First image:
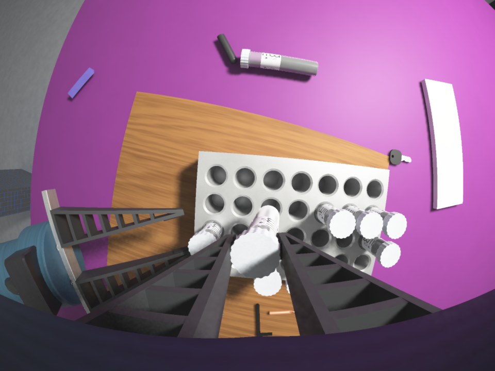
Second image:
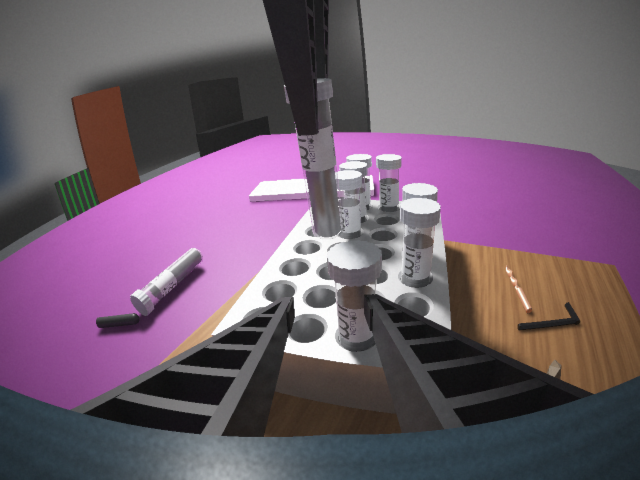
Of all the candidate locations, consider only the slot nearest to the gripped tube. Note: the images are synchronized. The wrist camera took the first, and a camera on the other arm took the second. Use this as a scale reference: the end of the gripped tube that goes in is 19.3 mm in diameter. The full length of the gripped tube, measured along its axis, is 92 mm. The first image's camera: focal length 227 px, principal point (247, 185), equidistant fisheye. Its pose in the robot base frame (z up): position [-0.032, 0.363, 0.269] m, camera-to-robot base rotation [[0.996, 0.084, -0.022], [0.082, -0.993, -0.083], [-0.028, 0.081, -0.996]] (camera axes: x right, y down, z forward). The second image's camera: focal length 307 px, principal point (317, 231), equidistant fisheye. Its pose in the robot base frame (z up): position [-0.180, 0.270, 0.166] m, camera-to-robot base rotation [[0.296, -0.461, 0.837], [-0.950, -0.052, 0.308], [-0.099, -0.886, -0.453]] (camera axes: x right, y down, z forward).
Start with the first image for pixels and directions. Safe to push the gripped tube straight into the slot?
Not yet. Swing the gripped tube's back end 7.3 deg to the right, pivoting on its tip. Move the gripped tube 4.7 mm to the right. Then push it straight in.
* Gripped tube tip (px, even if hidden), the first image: (268, 216)
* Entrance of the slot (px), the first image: (270, 208)
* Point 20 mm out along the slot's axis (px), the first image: (272, 212)
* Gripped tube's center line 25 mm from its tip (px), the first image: (265, 223)
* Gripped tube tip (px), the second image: (328, 231)
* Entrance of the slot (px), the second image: (332, 270)
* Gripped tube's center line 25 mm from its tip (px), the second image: (323, 196)
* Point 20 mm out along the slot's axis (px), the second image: (330, 245)
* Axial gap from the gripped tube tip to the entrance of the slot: 32.9 mm
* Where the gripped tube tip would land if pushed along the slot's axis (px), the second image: (332, 274)
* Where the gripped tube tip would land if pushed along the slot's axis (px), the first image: (266, 209)
